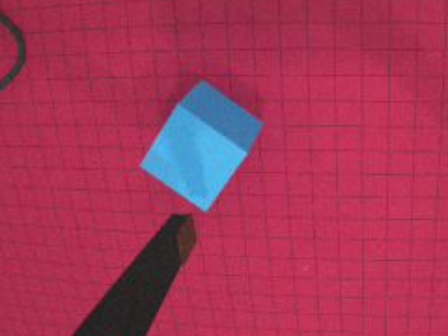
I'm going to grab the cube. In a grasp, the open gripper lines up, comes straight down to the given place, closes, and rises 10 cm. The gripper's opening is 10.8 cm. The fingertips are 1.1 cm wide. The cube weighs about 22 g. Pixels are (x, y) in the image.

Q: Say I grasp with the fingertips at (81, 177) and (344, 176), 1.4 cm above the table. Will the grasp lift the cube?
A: No.
